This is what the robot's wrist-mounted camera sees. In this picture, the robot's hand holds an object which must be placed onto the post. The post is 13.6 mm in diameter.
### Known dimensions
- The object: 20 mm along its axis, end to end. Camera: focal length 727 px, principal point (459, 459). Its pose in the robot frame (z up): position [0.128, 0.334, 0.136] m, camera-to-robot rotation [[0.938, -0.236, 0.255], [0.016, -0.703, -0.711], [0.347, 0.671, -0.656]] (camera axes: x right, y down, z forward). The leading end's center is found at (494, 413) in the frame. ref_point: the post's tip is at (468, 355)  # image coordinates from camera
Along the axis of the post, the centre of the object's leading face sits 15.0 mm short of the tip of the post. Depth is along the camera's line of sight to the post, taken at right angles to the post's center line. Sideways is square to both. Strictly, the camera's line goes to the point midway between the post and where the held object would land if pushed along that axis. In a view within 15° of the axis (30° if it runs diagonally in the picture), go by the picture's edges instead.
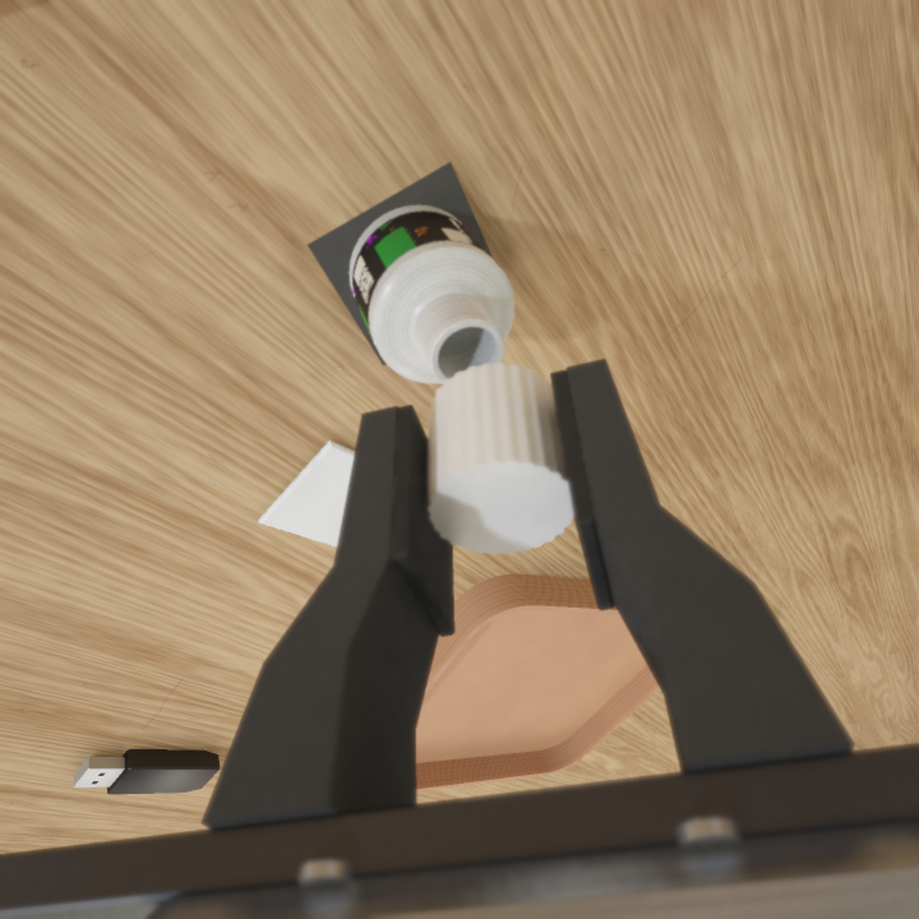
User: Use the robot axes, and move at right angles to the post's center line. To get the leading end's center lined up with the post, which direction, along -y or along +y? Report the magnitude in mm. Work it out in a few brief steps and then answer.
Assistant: Move right ≈ 1.5 mm, along [0.90, 0.44, -0.01]
Move to the far side ≈ -2.1 mm, along [0.44, -0.89, 0.15]
y: 1.5 × 0.44 + -2.1 × -0.89 = 2.5 mm
Answer: +y, 2.5 mm

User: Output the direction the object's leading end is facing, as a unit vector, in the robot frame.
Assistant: [0.32, 0.03, -0.95]

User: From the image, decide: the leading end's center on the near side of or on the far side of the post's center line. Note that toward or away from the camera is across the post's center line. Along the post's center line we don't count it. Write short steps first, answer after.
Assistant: Leading end at (494, 413), post at (468, 355)
Gap along the axis ≈ 15.0 mm
Pushed straight on, it lands at (466, 368)
Its miss has a component of 10.1 px to the far side
Scale that way ≈ 4.73 px/mm
Offset = 10.1 / 4.73 = 2.1 mm
Answer: far side

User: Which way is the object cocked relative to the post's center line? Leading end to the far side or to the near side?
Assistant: near side

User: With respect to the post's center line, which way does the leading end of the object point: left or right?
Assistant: right

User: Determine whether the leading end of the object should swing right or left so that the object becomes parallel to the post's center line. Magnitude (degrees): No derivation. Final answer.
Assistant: left, 18°

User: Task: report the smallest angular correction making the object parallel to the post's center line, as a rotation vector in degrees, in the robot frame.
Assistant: [-10, 15, -3]

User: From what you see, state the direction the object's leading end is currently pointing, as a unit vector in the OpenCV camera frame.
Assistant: [-0.03, -0.73, 0.68]

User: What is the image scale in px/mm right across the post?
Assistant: 5.7

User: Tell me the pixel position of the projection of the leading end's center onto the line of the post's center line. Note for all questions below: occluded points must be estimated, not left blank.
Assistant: (496, 400)

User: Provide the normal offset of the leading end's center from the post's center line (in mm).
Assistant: 2.6 mm
